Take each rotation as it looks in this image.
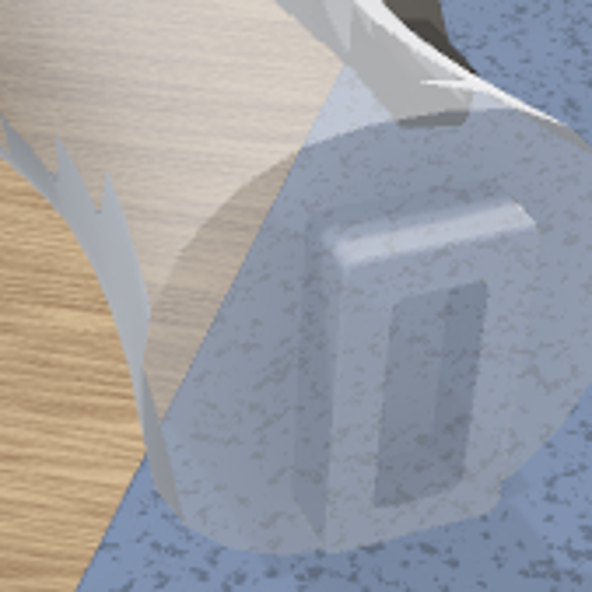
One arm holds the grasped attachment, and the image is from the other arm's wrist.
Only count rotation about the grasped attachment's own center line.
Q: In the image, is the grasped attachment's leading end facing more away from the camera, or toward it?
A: toward
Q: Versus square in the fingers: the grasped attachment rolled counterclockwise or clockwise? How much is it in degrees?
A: counterclockwise, 7.3°
